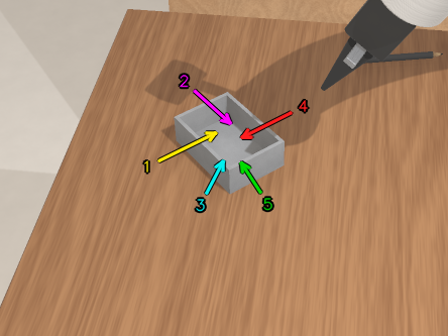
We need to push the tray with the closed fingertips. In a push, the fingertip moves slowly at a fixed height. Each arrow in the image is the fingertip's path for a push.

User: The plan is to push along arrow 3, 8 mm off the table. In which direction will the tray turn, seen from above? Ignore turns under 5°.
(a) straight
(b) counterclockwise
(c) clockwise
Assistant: b
